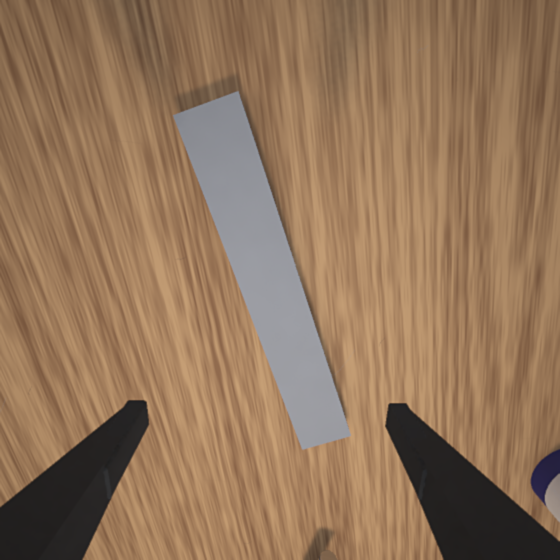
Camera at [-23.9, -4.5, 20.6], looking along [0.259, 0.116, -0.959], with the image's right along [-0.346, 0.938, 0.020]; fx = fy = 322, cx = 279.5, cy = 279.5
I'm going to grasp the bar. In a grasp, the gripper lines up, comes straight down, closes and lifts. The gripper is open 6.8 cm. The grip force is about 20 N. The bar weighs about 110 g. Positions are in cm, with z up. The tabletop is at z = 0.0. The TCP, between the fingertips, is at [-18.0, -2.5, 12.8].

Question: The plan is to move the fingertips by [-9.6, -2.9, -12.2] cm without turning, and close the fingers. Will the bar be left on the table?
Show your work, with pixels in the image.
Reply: Open fingertips: [219, 113] and [340, 117]
Their height above the table: 0.6 cm
Way in: a finger hits the bar at [207, 117].
Answer: Yes.

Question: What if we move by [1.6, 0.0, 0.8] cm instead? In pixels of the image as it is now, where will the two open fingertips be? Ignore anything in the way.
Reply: [124, 477] and [370, 478]

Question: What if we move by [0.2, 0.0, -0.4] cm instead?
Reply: [151, 409] and [378, 412]
